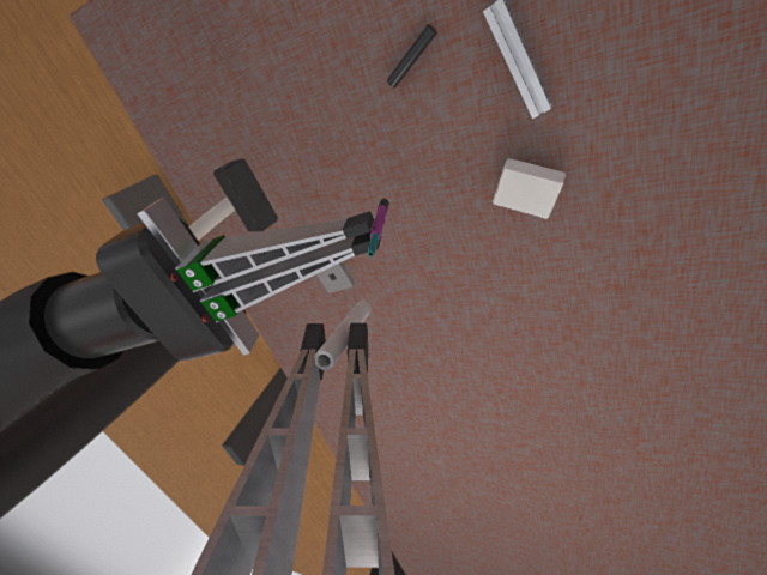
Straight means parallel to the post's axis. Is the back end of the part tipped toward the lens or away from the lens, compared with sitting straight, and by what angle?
Toward the lens, 13°
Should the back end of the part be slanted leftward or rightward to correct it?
It should be slanted rightward.
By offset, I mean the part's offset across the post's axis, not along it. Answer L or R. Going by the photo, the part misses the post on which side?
R
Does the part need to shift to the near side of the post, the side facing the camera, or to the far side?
near
